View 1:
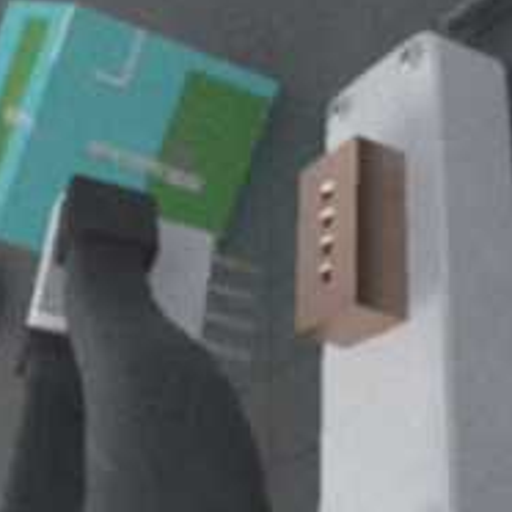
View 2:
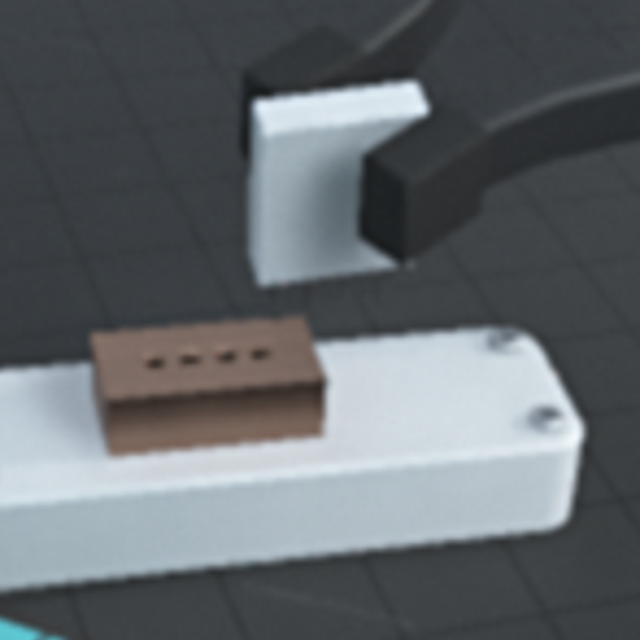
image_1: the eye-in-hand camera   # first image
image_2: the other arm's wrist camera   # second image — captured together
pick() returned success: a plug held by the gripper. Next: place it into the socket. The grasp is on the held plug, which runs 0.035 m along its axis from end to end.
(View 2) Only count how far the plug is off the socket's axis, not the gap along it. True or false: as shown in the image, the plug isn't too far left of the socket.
True

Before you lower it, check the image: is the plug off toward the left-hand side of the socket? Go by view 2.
No

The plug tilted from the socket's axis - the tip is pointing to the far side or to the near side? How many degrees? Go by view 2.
11° to the far side

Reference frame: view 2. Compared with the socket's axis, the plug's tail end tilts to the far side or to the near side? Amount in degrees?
11° to the near side

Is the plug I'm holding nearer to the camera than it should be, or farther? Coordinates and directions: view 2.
It's nearer than it should be.

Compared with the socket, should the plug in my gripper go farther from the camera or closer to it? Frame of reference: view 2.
It should go farther from the camera.

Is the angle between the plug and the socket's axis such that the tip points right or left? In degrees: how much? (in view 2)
1° right

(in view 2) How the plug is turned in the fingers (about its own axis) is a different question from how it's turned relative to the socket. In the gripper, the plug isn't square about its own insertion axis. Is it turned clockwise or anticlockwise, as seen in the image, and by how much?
clockwise, 31°
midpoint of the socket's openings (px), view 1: (325, 233)
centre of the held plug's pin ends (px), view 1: (254, 315)
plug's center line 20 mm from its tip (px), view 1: (136, 282)
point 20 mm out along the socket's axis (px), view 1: (222, 197)
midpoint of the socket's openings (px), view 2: (208, 356)
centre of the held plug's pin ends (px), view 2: (329, 310)
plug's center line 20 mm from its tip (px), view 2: (335, 199)
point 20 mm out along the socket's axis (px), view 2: (210, 233)
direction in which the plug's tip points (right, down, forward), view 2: [-0.04, 0.63, 0.78]
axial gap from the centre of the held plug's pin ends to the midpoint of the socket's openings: 9.7 mm
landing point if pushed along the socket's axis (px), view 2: (325, 368)
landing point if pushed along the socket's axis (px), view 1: (304, 331)
